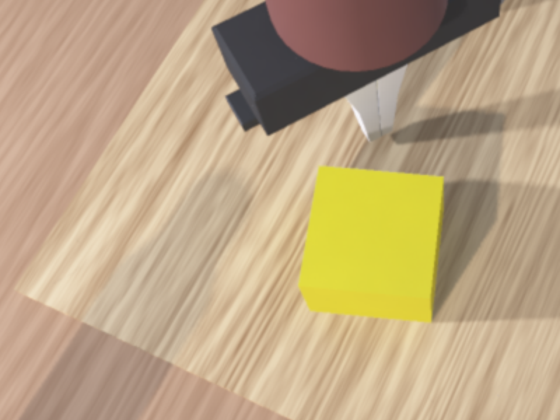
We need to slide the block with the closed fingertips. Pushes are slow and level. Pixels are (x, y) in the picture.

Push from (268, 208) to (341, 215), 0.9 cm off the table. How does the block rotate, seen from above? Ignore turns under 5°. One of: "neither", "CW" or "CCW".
CW
